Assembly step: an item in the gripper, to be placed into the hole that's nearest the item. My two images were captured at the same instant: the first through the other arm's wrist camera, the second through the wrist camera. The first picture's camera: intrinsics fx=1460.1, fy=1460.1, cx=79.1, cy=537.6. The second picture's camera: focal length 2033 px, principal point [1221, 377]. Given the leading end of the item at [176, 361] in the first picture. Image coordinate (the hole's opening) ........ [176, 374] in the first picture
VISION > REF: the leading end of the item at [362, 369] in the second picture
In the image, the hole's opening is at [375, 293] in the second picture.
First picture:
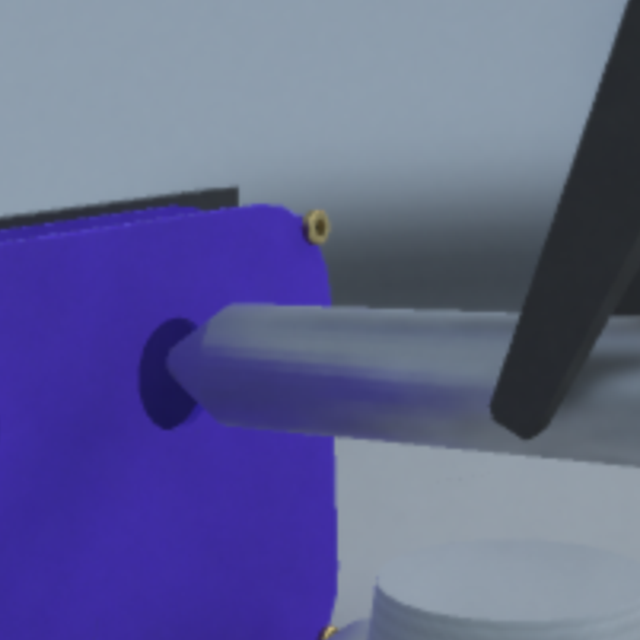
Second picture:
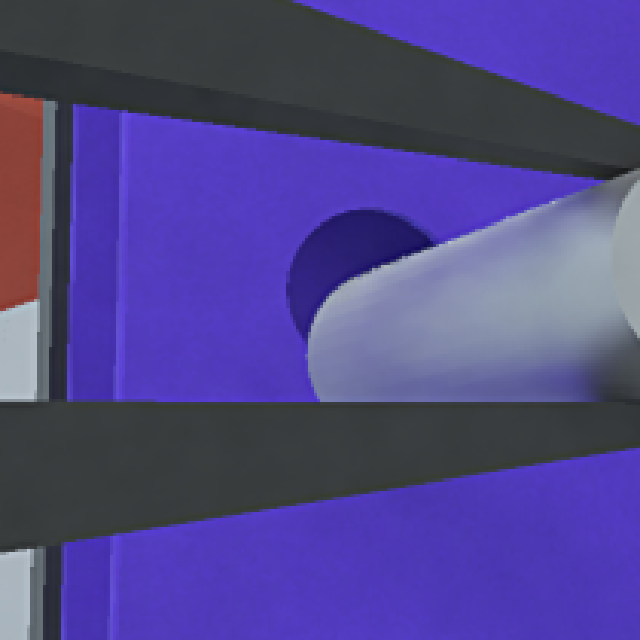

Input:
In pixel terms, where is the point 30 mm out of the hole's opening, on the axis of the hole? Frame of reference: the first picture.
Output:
[320, 386]

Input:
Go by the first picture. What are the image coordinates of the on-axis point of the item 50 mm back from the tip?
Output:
[461, 380]

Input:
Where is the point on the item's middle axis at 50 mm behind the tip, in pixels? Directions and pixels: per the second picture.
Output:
[560, 312]

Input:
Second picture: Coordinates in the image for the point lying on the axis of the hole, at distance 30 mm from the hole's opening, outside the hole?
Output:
[480, 274]

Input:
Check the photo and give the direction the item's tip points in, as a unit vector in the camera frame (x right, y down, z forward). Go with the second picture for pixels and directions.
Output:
[-0.67, 0.10, 0.73]

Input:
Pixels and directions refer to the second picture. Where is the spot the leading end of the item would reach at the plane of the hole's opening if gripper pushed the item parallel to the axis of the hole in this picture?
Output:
[335, 372]

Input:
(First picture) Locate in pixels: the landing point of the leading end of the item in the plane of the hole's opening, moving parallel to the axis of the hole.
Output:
[138, 358]

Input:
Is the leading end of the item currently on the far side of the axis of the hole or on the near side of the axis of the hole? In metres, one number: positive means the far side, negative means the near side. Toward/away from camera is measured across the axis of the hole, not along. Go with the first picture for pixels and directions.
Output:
-0.0099

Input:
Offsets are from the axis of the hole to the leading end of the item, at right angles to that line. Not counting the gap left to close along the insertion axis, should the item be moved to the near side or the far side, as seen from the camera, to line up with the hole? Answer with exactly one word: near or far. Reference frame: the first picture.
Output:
far

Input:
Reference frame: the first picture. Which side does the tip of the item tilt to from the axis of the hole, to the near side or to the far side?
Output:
near side

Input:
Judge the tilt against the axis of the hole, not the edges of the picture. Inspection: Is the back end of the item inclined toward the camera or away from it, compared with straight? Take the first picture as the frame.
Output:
The back end is inclined 4° away from the camera.

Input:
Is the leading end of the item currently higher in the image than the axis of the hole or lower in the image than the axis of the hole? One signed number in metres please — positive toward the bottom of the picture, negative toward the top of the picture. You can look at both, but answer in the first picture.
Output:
-0.0022

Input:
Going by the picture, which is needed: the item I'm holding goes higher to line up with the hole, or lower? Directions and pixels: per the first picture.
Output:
lower

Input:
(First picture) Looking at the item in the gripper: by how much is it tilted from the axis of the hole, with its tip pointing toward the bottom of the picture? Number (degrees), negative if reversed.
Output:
0

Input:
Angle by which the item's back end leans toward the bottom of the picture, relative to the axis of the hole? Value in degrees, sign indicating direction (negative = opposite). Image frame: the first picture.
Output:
0
